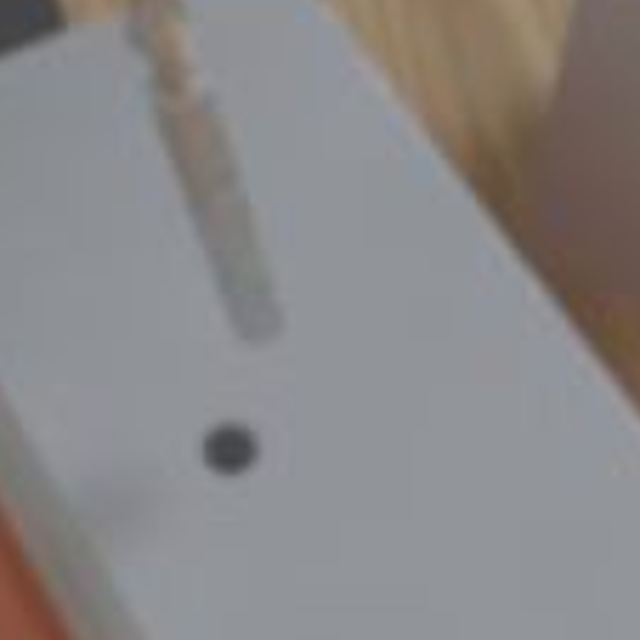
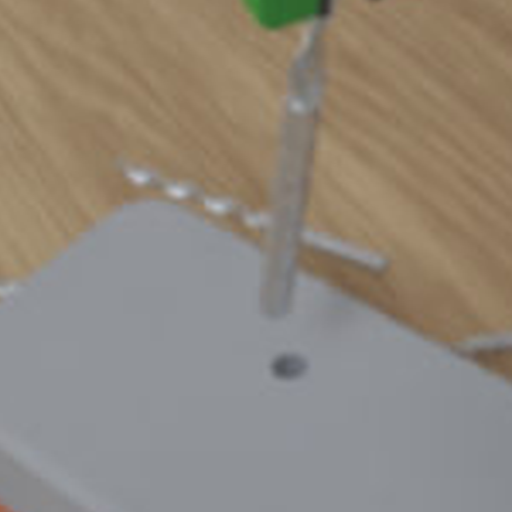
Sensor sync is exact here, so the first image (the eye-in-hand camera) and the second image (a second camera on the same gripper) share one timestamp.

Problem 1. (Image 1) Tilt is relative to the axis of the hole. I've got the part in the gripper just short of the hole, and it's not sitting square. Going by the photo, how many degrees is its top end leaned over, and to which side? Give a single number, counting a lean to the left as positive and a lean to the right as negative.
12°
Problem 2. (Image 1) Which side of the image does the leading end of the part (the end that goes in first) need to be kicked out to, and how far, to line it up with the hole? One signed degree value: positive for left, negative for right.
12°
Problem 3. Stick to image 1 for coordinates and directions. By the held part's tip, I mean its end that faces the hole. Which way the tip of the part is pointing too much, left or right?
It points too much to the right.
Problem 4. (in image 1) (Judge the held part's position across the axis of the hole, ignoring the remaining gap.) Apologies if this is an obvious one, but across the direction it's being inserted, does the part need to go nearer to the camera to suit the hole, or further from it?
nearer
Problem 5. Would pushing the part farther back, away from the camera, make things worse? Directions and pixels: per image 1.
Yes
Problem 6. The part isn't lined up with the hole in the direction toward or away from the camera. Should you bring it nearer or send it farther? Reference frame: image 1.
Nearer
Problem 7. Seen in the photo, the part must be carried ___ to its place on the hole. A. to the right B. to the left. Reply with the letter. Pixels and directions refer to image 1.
B
